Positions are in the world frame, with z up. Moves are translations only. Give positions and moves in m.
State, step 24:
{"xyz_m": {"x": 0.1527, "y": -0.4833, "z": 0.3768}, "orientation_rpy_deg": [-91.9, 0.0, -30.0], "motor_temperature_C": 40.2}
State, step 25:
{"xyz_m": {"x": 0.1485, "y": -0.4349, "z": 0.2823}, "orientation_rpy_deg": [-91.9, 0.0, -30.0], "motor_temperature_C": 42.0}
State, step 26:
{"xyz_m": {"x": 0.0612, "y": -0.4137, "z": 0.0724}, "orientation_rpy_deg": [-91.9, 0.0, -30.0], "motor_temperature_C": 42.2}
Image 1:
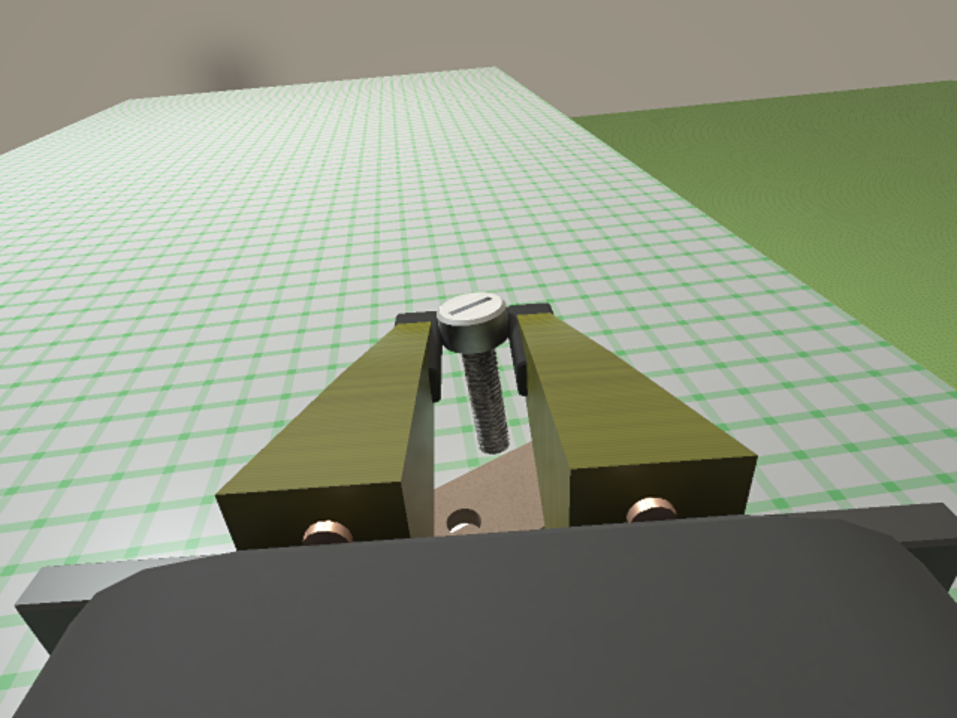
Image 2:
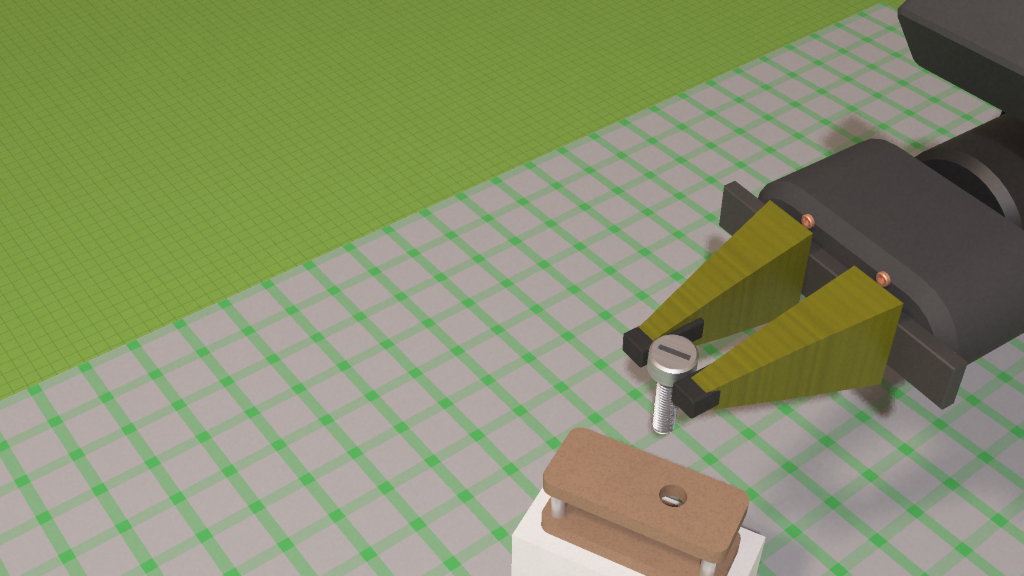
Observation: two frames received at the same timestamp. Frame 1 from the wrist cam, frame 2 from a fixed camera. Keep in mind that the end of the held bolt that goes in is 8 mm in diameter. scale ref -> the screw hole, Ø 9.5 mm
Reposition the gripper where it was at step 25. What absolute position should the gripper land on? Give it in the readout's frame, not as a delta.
{"x": 0.1485, "y": -0.4349, "z": 0.2823}

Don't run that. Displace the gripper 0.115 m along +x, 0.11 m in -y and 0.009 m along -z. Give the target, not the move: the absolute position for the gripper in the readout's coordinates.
{"x": 0.1762, "y": -0.5237, "z": 0.0634}

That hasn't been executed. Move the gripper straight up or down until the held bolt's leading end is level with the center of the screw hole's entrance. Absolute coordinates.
{"x": 0.0612, "y": -0.4137, "z": 0.0458}
